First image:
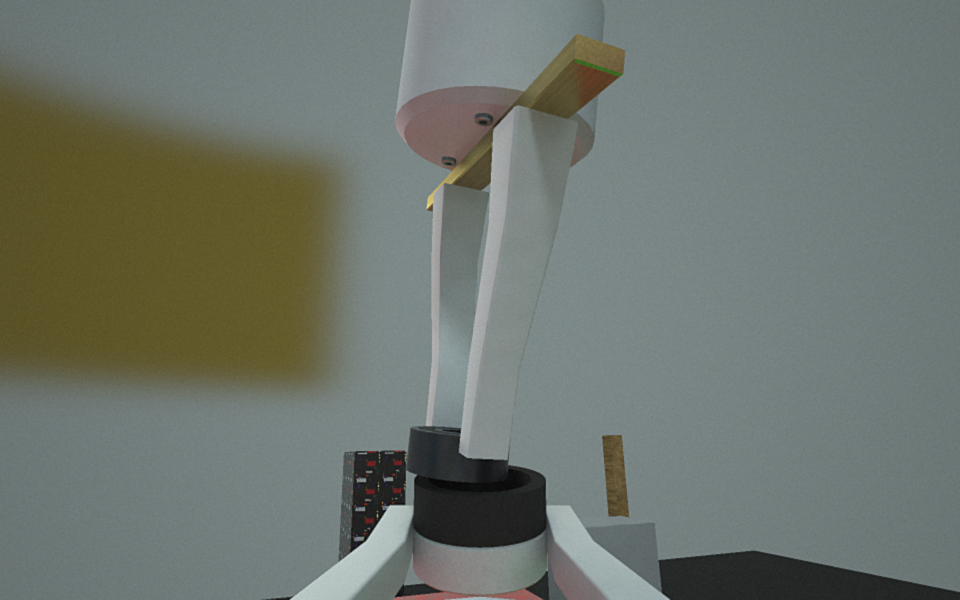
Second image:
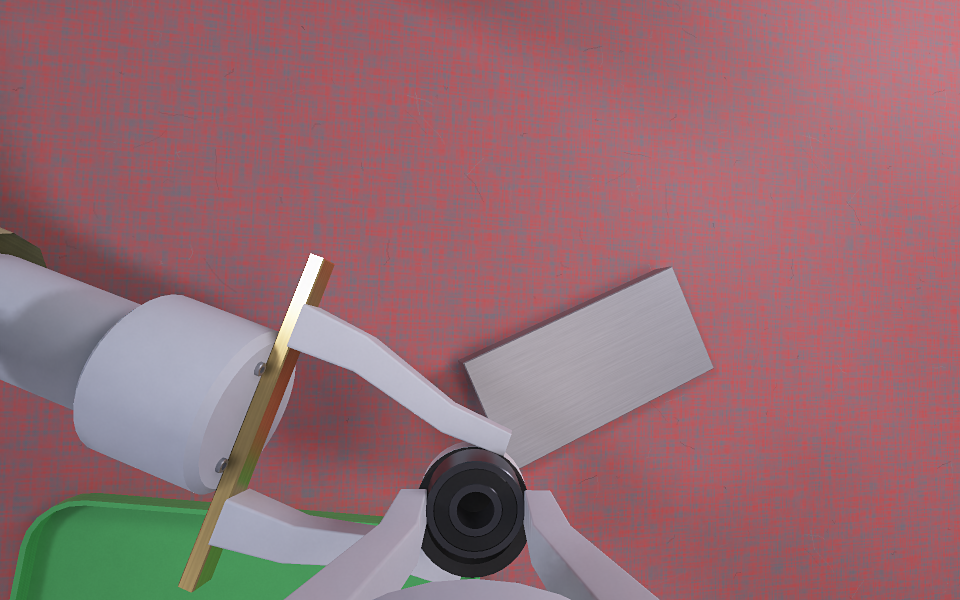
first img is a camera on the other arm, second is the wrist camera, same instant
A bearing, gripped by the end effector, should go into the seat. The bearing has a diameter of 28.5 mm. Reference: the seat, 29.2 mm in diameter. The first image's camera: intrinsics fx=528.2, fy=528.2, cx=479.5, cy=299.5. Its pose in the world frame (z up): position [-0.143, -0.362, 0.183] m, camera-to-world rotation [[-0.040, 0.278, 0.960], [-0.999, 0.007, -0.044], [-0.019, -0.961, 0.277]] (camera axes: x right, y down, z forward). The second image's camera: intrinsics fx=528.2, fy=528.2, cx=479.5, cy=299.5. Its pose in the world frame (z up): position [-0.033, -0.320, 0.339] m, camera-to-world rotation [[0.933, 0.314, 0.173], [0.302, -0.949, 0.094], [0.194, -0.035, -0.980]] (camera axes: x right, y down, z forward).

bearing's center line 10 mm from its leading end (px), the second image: x=475, y=508
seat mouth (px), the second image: x=472, y=515
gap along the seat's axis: 1.9 mm
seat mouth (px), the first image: x=480, y=478
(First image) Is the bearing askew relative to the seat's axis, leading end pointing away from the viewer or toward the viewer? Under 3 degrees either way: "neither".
toward
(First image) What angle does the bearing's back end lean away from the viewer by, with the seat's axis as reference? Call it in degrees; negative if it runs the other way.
+5
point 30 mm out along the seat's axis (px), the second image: x=471, y=553
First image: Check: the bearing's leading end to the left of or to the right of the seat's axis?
left
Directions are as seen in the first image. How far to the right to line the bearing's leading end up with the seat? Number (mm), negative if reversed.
+6.6
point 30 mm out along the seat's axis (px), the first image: x=480, y=371
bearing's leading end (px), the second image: x=474, y=494
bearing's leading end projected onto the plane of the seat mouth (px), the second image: x=474, y=492
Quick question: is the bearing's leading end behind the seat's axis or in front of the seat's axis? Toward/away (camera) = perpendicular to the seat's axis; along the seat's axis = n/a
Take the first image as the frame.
in front
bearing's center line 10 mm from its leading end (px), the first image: x=460, y=435
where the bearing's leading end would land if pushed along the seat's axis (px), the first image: x=456, y=479
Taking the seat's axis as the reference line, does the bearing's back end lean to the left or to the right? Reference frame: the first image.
right
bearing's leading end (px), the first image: x=456, y=472
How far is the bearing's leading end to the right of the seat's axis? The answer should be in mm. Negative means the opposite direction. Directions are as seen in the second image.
+0.3
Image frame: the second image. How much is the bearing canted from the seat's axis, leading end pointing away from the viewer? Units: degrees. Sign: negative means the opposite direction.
-7
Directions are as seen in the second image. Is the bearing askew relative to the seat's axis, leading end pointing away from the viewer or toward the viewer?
toward
